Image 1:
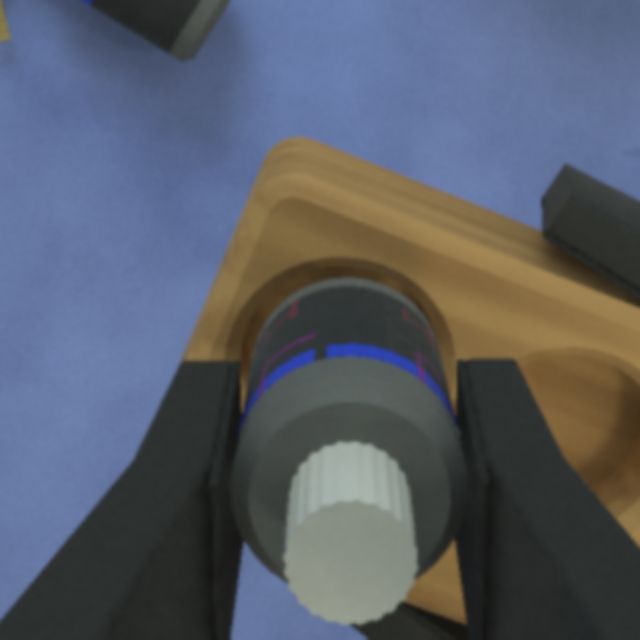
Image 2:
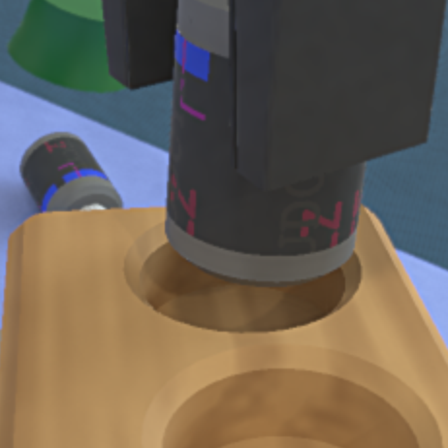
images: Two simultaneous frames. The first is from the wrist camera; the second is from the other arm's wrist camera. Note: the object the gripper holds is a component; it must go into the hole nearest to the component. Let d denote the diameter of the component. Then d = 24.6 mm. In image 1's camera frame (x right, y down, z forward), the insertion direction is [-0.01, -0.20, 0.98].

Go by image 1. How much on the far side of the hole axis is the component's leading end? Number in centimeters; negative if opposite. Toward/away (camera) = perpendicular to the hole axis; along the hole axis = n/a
-0.18
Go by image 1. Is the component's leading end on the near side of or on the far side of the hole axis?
near side
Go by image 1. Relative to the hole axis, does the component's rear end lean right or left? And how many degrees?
0°
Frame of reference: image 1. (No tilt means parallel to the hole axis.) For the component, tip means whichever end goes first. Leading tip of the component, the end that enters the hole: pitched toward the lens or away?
Away
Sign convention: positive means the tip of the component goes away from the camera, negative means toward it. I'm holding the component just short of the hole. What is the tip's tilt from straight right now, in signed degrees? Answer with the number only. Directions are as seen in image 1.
3
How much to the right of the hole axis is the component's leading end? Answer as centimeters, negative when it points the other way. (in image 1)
+0.09
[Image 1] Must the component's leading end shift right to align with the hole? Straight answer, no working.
no
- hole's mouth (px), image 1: (340, 366)
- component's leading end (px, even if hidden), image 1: (346, 363)
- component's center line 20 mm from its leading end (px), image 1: (348, 428)
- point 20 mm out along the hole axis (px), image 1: (339, 440)
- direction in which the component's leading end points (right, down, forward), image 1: [-0.01, -0.14, 0.99]
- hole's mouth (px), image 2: (242, 264)
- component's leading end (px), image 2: (258, 246)
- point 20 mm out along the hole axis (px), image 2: (247, 124)
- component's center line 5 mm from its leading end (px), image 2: (261, 211)
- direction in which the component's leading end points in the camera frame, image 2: [-0.08, 0.92, 0.38]
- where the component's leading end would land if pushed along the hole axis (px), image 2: (258, 263)
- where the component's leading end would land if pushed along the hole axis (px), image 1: (346, 354)
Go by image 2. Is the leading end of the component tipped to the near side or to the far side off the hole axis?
near side
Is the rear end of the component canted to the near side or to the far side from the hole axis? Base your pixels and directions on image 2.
far side
